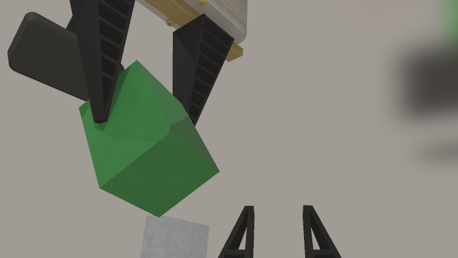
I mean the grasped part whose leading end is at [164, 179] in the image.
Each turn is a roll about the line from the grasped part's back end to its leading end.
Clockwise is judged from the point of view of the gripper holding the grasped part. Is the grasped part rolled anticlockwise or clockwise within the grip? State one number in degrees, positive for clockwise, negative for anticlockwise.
-15
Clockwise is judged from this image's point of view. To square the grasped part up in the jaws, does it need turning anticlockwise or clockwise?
anticlockwise
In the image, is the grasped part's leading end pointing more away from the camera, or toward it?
toward
